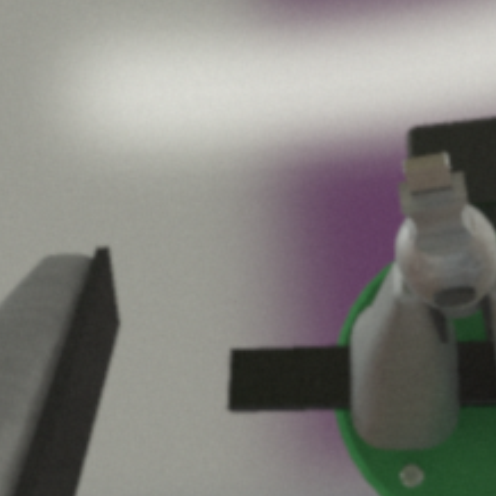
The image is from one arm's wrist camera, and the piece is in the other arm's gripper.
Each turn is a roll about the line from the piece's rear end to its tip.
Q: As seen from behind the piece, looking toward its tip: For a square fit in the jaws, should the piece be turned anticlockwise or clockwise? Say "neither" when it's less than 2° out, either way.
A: Anticlockwise
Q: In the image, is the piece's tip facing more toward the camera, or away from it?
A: Toward
